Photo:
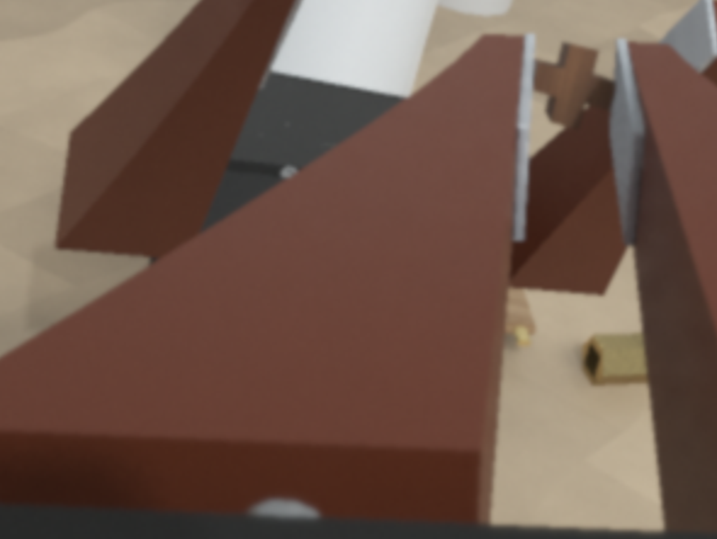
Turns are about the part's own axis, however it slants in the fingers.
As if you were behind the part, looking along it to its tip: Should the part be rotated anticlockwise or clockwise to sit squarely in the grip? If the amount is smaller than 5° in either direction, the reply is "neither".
Anticlockwise
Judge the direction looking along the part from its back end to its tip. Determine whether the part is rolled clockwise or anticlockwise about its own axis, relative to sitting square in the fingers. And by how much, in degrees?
11° clockwise
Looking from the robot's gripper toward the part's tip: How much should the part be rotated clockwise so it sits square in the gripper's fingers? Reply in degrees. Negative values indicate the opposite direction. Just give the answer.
-11
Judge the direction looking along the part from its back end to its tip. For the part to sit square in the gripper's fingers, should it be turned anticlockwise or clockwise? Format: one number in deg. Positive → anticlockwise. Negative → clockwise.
+11
